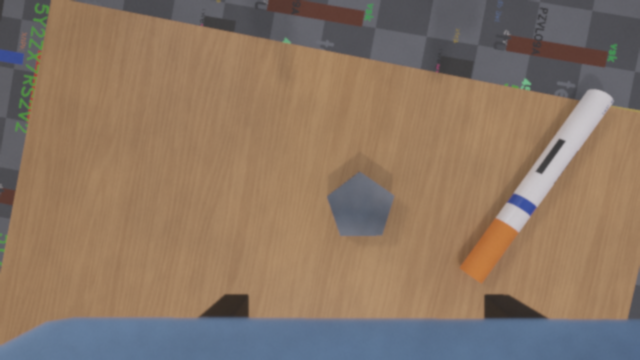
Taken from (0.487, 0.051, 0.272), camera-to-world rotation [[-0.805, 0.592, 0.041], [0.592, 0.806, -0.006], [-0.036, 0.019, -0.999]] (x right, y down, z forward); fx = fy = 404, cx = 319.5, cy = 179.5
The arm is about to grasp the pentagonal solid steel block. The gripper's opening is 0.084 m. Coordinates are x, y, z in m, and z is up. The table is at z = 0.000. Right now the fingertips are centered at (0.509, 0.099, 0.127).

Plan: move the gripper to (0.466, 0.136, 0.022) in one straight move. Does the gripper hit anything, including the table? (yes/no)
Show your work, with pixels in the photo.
Path of the gripper's tip: (365, 314) to (445, 264)
Height above the table: 0.127 m to 0.022 m
Nothing is in the way.
Answer: no
